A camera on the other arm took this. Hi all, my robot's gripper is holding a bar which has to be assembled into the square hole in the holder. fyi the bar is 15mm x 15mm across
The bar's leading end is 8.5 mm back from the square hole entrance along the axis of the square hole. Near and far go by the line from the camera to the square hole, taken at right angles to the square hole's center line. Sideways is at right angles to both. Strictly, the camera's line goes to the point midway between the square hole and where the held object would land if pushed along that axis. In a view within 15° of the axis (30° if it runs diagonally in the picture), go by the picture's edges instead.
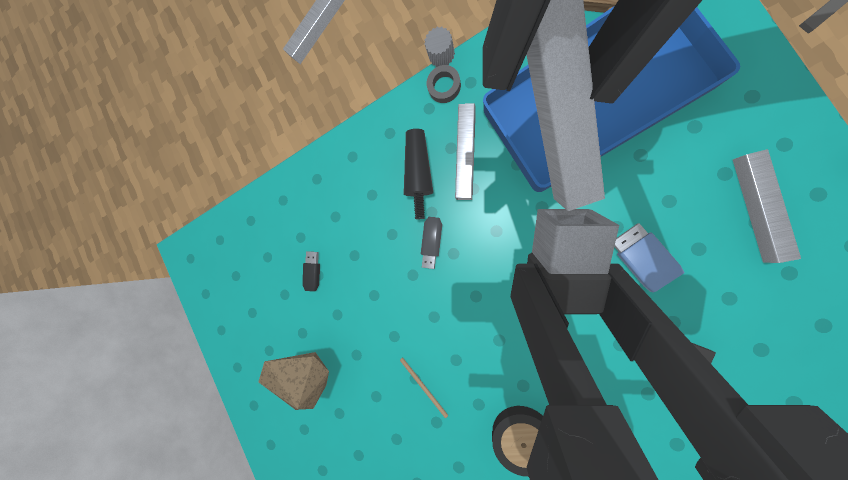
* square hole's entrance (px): [575, 216]
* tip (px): [578, 198]
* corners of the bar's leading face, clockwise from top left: [552, 198], [587, 186], [606, 198], [567, 211]
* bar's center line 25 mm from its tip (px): [569, 140]
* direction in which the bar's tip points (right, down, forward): [0.35, 0.82, 0.46]
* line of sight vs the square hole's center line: 75°
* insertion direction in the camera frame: [0.00, 0.93, 0.37]
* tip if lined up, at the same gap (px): [578, 197]
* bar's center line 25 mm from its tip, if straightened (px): [589, 134]
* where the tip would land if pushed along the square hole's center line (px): [574, 217]

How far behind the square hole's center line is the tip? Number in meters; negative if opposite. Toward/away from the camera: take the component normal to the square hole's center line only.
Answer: -0.0017

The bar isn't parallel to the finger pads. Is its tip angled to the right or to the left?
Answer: right

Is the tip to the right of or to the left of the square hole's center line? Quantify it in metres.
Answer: left, 0.0003 m

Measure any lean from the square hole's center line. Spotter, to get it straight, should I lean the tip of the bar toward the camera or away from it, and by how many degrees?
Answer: Toward the camera, 16°

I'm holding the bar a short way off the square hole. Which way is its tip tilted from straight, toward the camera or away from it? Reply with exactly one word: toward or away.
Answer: away

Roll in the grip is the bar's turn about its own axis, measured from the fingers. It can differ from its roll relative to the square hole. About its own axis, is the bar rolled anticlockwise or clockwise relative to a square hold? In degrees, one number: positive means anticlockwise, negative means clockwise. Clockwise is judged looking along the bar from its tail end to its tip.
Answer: 2

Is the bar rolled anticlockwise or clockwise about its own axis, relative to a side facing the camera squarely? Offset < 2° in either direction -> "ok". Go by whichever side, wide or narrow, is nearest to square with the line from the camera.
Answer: anticlockwise

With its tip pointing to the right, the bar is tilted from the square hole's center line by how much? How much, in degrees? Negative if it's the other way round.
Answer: 15

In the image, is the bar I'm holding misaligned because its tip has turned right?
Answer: Yes
